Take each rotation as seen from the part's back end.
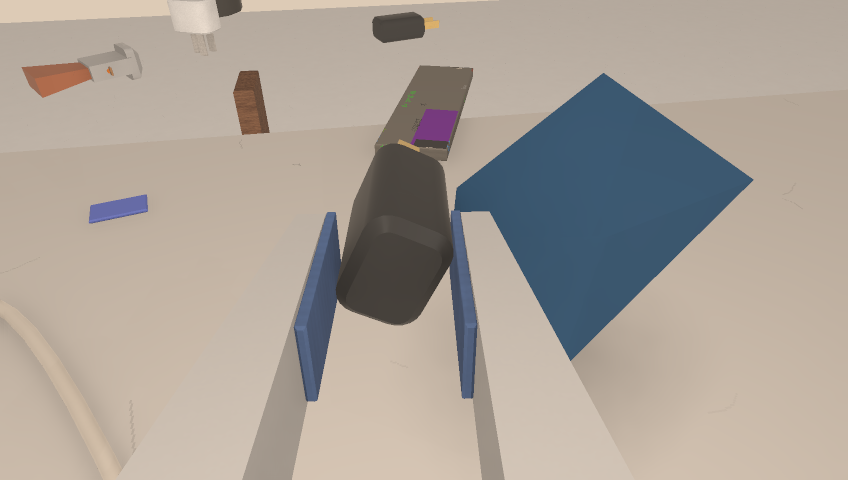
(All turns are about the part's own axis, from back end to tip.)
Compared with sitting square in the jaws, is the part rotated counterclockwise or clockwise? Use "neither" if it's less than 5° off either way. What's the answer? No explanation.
Clockwise
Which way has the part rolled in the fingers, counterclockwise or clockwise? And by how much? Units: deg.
25.6° clockwise
